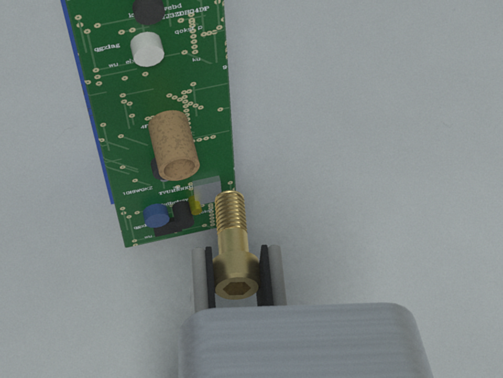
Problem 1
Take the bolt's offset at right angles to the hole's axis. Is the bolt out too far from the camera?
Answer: Yes
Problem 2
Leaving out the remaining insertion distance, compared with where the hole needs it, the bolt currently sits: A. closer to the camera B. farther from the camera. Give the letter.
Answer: B
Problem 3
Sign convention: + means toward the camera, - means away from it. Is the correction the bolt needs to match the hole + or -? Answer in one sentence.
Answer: The correction is +.
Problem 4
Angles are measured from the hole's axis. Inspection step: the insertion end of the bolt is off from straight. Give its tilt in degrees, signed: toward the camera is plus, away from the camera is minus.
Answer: -4°
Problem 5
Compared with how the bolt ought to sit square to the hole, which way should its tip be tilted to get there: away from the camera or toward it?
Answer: Toward it
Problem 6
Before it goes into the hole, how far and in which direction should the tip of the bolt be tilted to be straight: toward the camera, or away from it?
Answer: 4° toward the camera
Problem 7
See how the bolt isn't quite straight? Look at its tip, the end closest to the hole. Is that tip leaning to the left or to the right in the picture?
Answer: Right
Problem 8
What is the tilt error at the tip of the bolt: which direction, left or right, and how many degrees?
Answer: Right, 9°
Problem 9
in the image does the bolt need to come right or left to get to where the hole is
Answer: left
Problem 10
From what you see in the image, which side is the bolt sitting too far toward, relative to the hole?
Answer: The right
